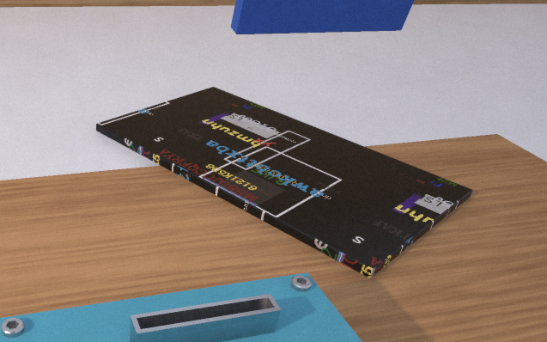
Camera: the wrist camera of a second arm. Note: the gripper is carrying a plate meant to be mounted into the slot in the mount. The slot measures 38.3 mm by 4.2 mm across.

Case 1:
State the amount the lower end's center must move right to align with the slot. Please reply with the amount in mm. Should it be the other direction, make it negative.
-12.8
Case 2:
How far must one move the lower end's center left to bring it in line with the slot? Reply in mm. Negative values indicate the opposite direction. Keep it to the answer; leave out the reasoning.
+12.8
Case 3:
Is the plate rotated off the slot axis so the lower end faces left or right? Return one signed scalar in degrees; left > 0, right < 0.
+5
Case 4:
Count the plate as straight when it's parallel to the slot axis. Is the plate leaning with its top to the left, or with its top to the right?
Top to the right
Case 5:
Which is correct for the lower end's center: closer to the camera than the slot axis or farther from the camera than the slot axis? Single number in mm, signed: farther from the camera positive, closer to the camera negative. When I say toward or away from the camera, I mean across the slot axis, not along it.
+8.5
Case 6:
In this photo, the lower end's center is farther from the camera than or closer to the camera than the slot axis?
Farther
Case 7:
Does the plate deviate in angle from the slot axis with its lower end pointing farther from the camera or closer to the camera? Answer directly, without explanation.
Farther
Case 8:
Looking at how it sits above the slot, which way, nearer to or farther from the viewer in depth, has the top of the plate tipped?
Toward the viewer
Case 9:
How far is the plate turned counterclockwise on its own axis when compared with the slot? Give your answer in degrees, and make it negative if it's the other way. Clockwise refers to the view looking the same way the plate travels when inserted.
0
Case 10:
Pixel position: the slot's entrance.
x=207, y=312
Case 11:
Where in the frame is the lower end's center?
x=318, y=29
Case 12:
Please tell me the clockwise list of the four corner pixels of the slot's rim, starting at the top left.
x=136, y=318, x=268, y=297, x=274, y=307, x=140, y=329
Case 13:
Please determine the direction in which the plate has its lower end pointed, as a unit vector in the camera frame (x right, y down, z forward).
[-0.10, 0.69, 0.72]
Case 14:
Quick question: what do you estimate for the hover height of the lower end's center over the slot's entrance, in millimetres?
72.7
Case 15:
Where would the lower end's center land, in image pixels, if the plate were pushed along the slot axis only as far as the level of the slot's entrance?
x=257, y=301
